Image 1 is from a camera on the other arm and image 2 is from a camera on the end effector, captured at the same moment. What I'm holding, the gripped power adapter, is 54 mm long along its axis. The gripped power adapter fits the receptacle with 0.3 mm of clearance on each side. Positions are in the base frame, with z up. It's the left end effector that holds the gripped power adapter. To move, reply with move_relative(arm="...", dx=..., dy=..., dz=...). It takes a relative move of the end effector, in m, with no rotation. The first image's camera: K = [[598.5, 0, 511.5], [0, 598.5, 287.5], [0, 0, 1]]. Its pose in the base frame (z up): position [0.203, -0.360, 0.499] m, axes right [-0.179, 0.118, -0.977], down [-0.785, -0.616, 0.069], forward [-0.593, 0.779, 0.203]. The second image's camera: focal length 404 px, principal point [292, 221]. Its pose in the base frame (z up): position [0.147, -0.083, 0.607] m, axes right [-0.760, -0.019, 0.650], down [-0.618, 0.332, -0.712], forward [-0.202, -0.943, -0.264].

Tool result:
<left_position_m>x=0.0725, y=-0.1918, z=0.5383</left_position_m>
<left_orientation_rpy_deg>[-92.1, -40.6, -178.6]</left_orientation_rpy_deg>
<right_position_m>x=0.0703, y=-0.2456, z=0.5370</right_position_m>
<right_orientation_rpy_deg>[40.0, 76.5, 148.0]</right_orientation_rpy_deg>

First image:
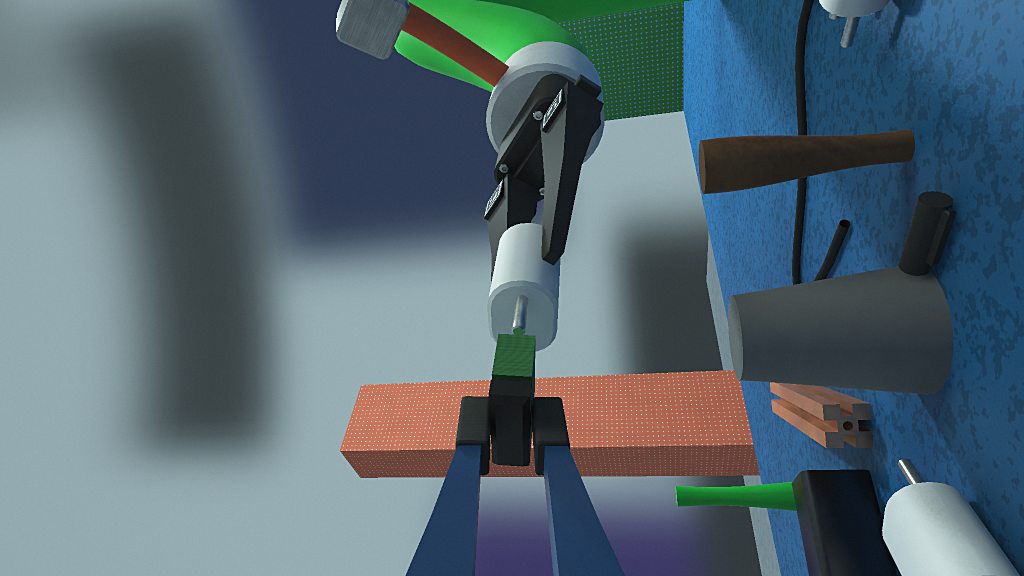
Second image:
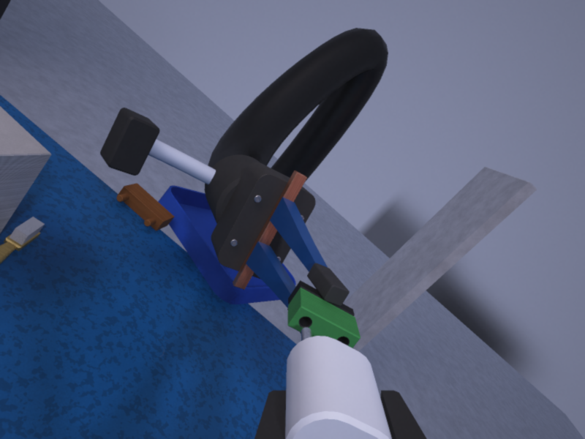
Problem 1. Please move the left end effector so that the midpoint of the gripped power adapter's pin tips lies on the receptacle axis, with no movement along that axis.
move_relative(arm="left", dx=0.0000, dy=0.0000, dz=-0.0002)
